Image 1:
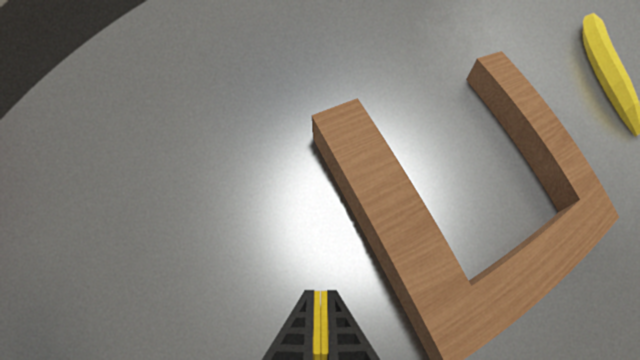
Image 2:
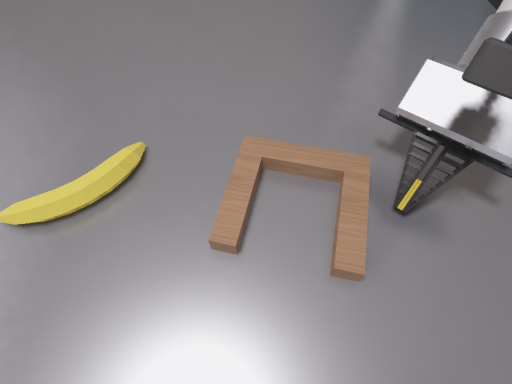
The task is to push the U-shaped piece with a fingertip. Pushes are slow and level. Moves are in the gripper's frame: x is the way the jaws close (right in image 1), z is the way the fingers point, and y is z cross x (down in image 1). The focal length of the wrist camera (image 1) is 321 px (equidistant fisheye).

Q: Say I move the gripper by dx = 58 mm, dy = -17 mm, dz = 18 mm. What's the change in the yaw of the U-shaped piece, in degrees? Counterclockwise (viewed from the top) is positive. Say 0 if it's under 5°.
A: 0

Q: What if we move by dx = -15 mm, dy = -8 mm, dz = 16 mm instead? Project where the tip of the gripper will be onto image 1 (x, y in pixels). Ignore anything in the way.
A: [286, 257]

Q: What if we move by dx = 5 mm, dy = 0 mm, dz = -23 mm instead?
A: [336, 339]
